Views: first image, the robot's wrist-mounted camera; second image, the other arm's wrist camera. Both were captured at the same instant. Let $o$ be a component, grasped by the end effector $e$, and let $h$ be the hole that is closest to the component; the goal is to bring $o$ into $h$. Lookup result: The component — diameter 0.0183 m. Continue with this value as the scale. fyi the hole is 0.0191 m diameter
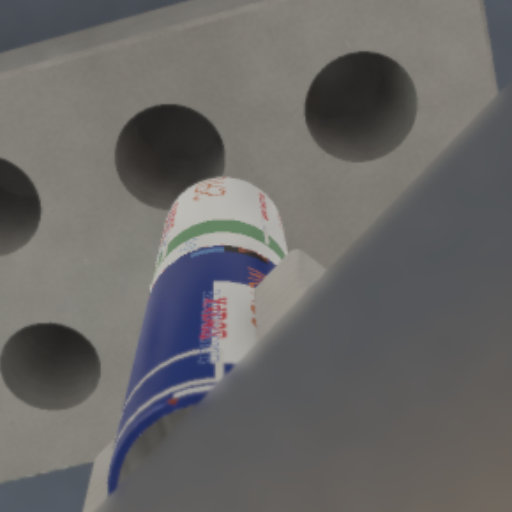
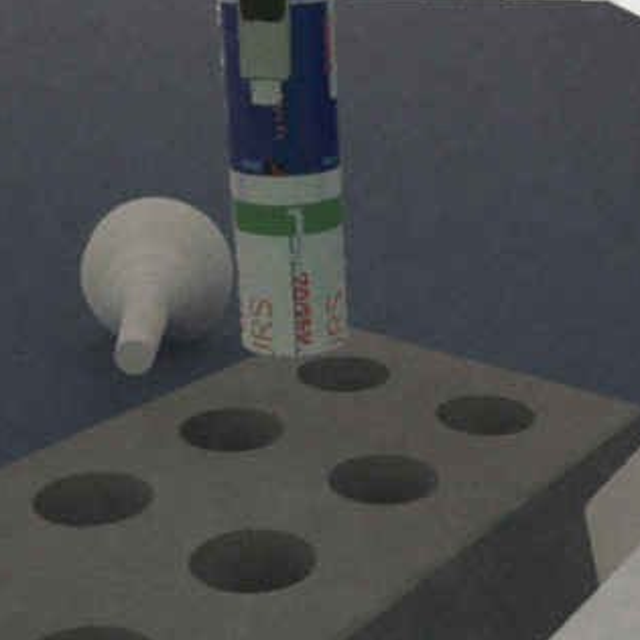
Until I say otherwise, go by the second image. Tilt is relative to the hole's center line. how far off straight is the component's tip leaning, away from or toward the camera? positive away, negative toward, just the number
-2.4°
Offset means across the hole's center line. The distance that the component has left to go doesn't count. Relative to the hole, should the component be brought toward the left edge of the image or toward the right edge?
It should be brought toward the left edge.
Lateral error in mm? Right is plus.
11.5 mm
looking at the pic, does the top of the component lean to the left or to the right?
left
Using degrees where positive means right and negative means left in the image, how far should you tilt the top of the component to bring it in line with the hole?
2.1°
